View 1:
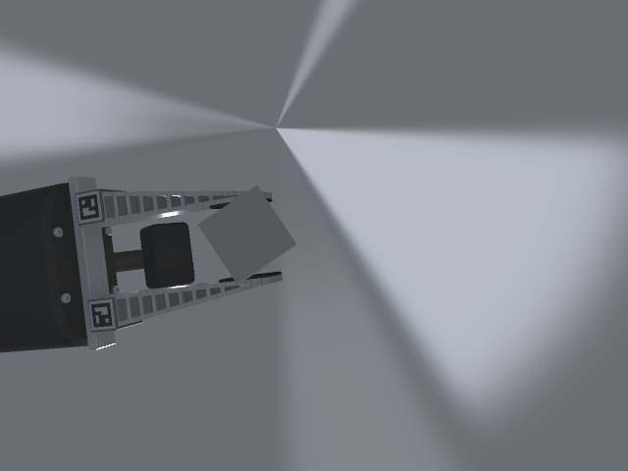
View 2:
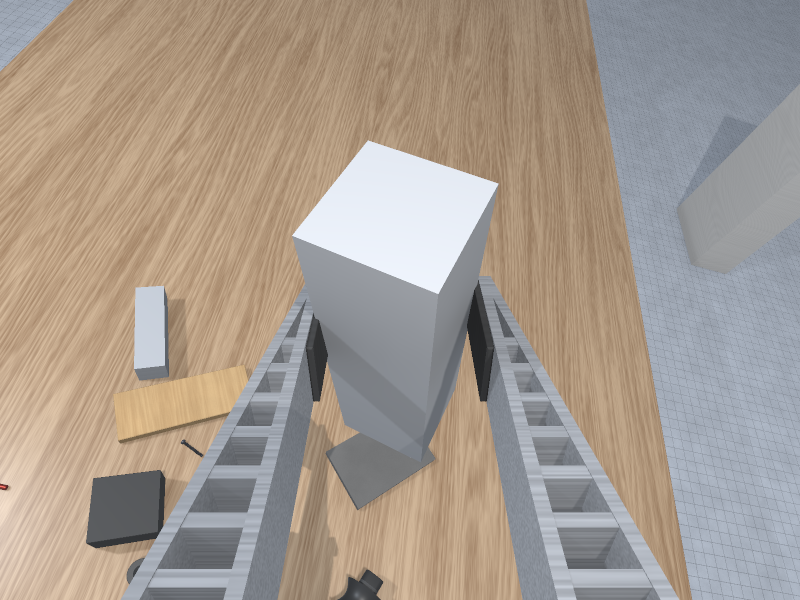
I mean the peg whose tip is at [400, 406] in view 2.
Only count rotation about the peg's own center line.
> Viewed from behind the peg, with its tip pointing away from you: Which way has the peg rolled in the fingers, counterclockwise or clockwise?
Clockwise
